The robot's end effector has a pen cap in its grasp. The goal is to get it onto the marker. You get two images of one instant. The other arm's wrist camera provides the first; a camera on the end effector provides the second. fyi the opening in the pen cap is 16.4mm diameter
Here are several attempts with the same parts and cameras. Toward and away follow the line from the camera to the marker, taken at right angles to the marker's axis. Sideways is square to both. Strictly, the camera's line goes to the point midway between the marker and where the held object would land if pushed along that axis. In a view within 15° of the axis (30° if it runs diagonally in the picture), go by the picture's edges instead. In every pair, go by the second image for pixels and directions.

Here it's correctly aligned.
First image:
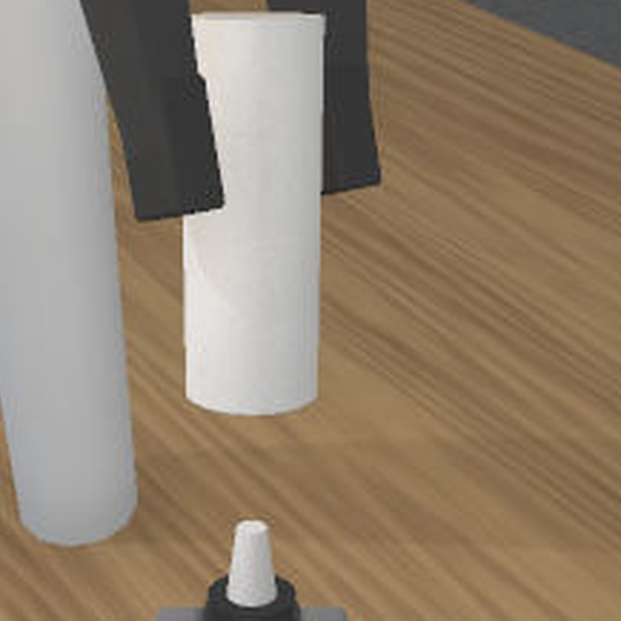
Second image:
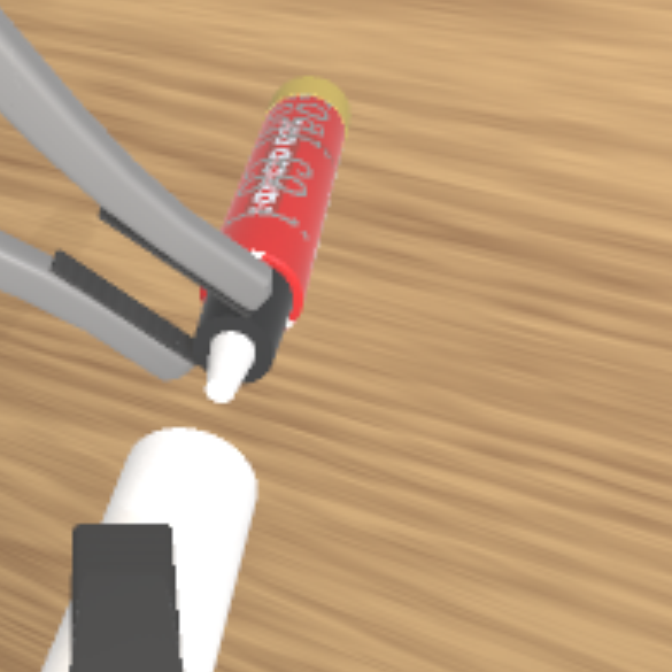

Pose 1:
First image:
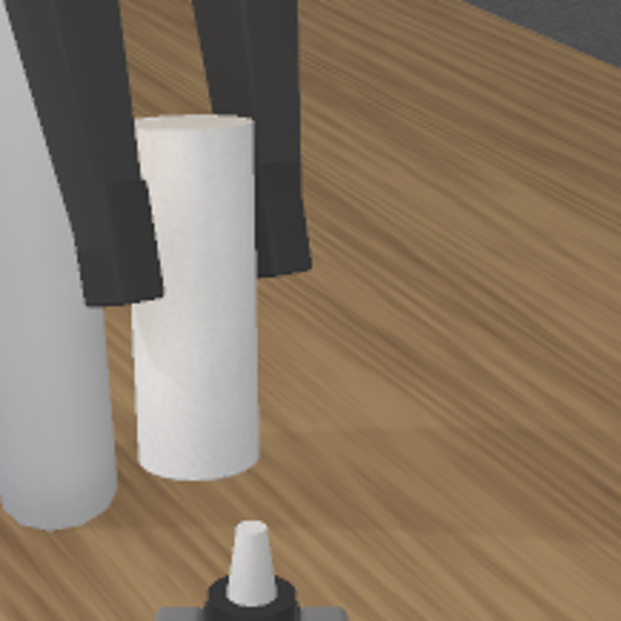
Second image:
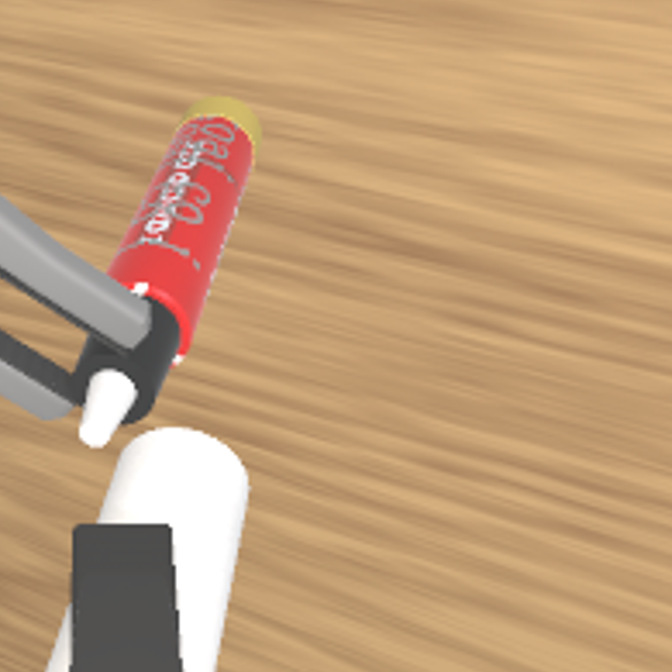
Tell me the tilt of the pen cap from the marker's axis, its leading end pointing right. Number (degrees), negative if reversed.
-1
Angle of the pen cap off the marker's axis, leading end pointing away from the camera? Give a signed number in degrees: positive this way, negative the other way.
1
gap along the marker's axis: 0.0059 m

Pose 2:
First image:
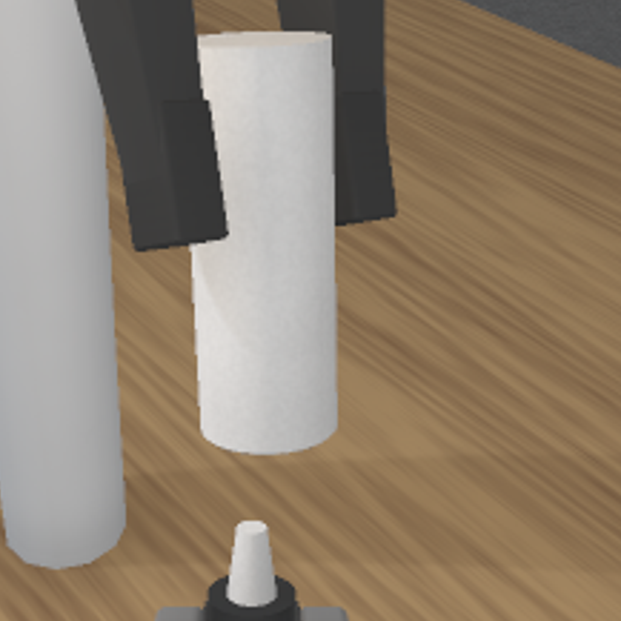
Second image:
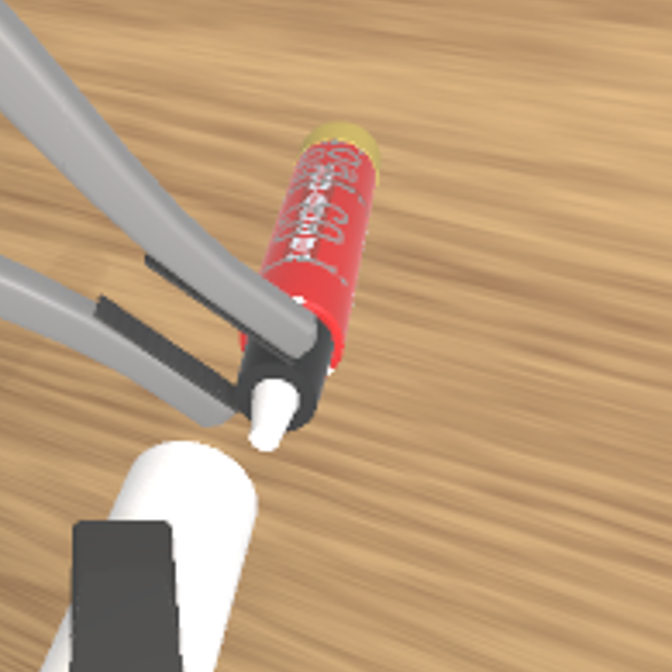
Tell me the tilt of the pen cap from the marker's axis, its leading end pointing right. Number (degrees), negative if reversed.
1
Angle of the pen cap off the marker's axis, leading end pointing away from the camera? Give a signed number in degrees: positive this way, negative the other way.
3
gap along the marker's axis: 0.0189 m

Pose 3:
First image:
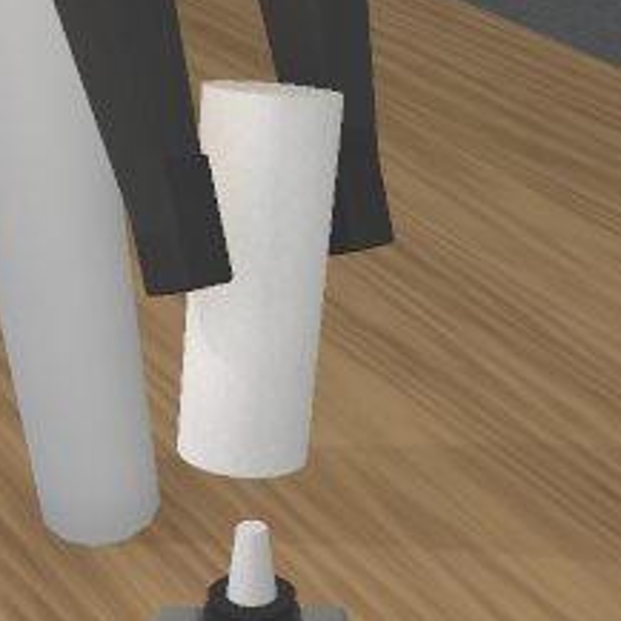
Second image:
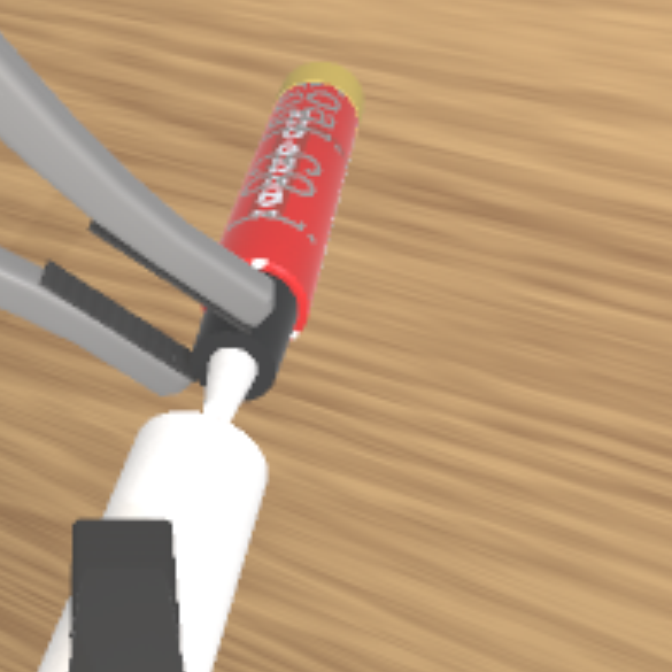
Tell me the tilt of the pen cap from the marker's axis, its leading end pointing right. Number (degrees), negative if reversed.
1
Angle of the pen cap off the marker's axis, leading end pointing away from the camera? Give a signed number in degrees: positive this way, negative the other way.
-5
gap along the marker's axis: 0.0121 m

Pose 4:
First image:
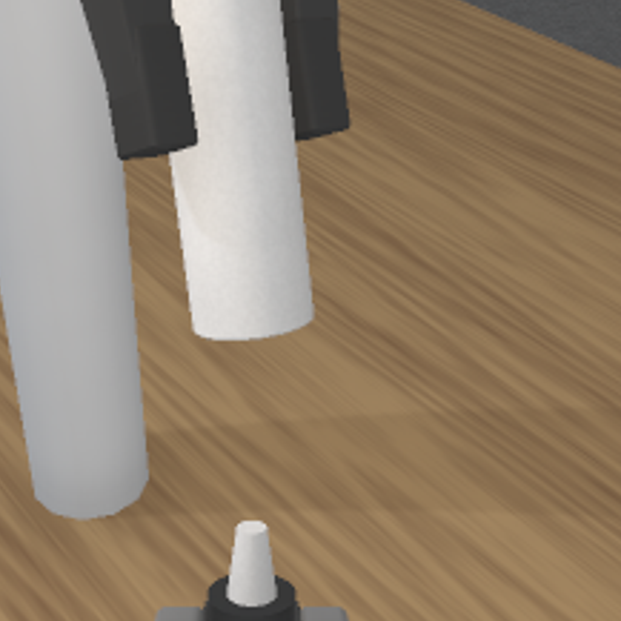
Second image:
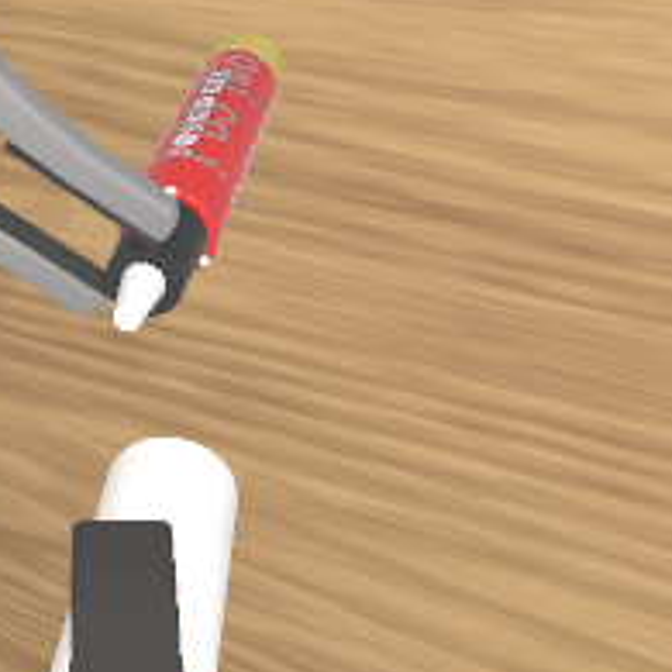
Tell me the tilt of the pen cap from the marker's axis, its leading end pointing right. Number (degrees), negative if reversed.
-4
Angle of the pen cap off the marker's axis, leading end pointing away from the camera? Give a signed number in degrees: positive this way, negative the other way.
6
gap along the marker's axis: 0.0261 m

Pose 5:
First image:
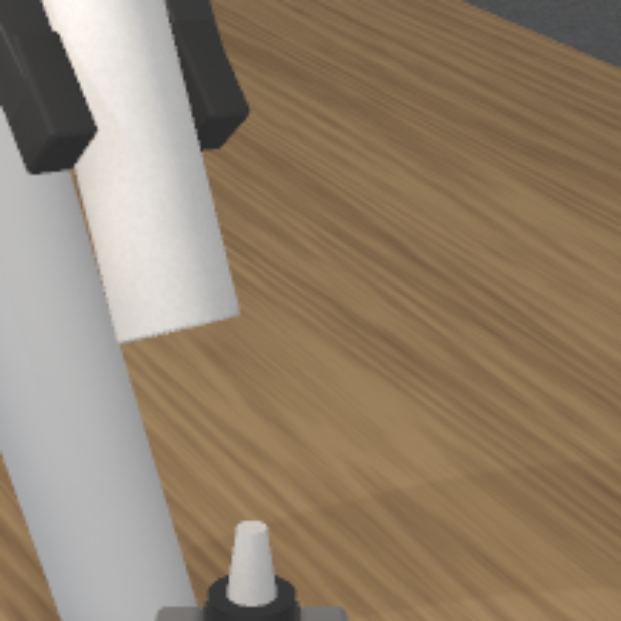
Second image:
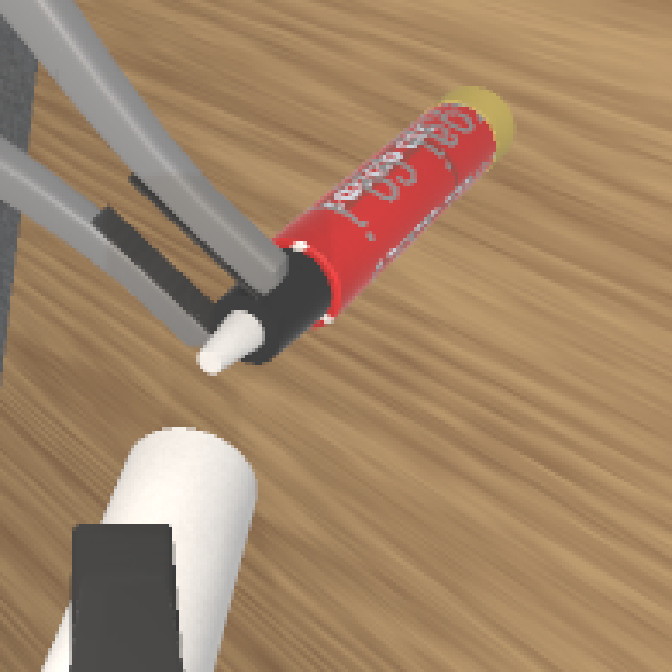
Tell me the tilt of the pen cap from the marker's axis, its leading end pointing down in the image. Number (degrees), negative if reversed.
-17
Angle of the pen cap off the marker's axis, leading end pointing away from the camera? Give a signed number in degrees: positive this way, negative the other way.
13
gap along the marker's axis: 0.0271 m
